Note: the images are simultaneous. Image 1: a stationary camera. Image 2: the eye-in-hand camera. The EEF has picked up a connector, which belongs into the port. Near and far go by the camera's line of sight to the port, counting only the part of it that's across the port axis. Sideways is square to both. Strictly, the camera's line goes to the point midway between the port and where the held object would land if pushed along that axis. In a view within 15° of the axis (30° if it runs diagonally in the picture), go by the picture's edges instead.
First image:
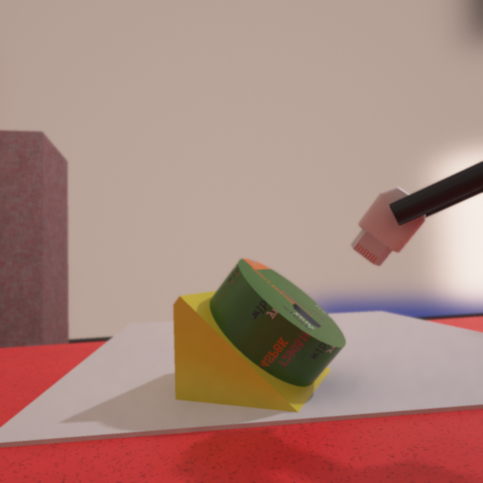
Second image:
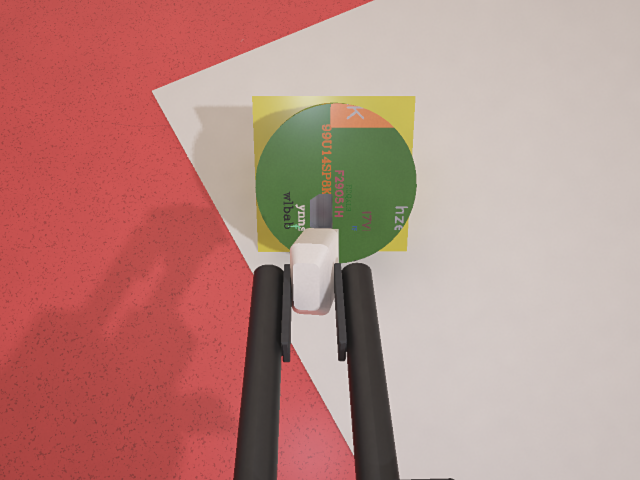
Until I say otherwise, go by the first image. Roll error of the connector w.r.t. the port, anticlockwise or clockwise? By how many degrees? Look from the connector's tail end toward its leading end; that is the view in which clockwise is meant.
1 deg anticlockwise
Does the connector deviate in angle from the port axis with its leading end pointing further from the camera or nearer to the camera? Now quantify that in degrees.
11 deg further
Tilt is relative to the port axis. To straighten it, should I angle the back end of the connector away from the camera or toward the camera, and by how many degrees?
Away from the camera, 11 degrees
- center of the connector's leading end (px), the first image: (365, 255)
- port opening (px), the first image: (305, 315)
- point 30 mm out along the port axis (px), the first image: (341, 271)
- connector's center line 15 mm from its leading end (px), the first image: (383, 231)
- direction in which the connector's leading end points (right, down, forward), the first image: [-0.49, 0.79, 0.37]
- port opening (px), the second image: (321, 213)
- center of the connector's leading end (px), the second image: (325, 251)
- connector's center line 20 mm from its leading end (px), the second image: (316, 269)
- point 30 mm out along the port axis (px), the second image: (323, 231)
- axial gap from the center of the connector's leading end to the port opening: 4.38 cm
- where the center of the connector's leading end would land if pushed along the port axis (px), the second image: (322, 221)
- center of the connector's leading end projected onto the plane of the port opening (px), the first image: (311, 320)
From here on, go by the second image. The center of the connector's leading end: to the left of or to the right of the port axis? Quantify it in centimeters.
0.06 cm right
